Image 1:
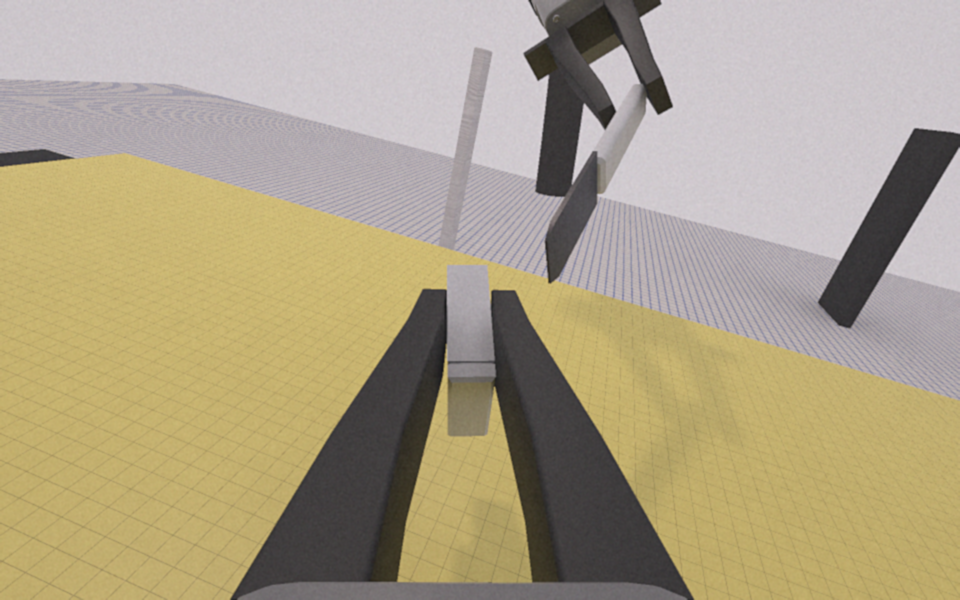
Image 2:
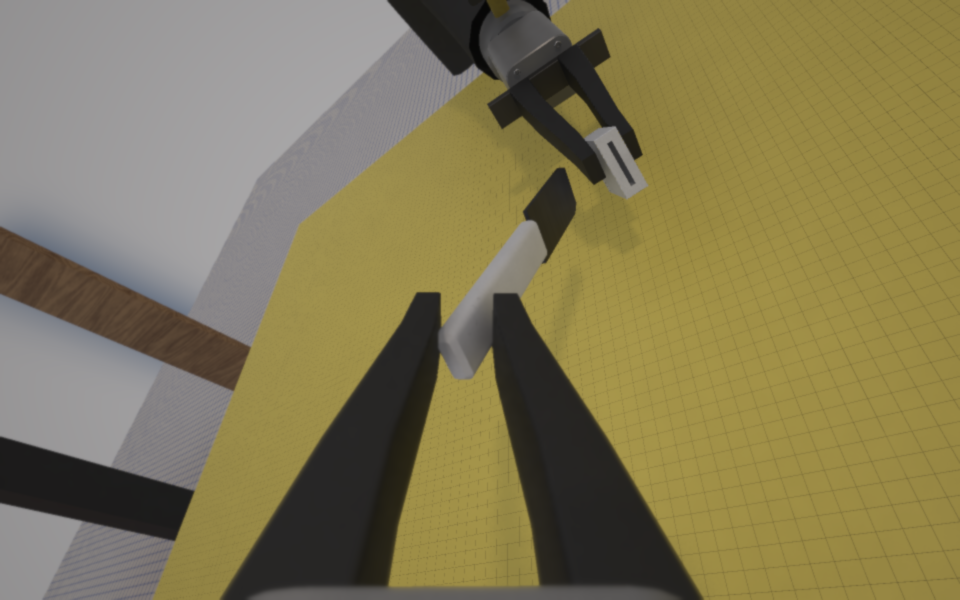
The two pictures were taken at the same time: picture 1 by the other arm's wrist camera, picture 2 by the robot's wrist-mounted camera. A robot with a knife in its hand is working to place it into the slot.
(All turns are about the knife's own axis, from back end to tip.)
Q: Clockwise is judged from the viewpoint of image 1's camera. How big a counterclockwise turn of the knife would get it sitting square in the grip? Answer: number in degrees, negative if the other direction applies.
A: 25.5
